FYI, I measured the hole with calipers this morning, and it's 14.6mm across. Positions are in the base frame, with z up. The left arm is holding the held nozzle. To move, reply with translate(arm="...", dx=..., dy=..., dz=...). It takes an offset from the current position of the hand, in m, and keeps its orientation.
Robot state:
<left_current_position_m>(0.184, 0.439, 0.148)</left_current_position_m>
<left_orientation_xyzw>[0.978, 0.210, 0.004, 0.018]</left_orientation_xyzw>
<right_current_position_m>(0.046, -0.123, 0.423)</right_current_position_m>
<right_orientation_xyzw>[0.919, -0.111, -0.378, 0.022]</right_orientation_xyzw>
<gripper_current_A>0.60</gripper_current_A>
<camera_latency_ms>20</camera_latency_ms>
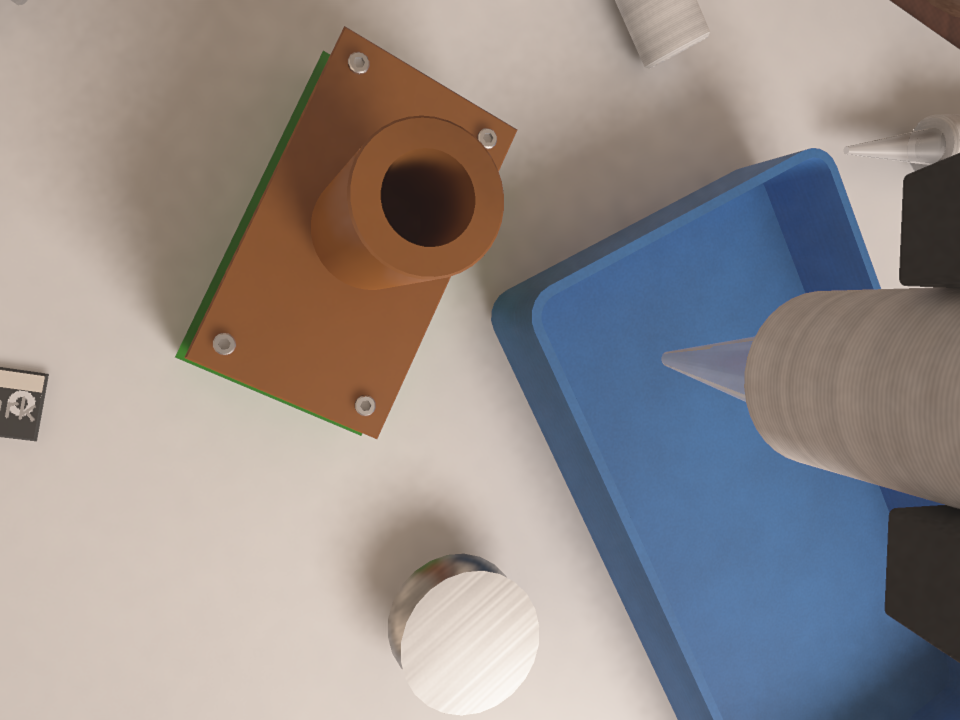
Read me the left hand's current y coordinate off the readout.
0.439 m
